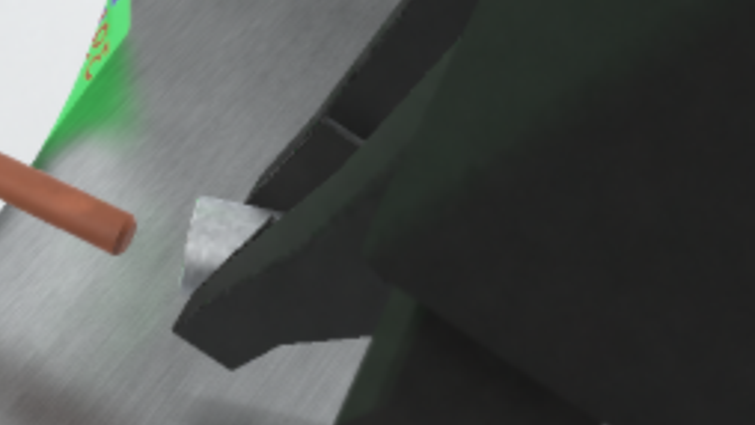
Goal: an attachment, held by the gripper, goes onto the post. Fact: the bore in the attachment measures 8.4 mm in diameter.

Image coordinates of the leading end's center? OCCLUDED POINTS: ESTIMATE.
(189, 245)
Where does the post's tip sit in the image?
(129, 237)
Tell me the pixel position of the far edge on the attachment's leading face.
(192, 248)
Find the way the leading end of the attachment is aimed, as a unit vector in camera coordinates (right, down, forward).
[-0.97, -0.20, 0.16]
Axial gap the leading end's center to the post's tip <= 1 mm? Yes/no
no
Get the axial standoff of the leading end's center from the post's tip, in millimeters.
11.3 mm
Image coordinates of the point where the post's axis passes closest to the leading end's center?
(185, 265)
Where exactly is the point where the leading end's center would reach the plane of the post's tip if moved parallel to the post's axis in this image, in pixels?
(132, 217)
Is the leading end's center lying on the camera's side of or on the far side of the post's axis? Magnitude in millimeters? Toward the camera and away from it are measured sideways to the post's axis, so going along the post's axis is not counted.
Unclear from this view: probably between 12.0 mm to the camera's side and 2.0 mm to the camera's side. A closer look or another angle would help.
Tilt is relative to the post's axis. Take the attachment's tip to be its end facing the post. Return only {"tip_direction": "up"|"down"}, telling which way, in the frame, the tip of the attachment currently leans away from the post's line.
{"tip_direction": "down"}
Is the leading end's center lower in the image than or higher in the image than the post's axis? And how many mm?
higher, 3.5 mm
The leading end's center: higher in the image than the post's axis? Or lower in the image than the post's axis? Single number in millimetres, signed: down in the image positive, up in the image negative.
-3.5
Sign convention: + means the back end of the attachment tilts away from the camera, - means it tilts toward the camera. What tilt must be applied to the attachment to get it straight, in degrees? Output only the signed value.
-6
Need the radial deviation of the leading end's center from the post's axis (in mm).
5.5 mm
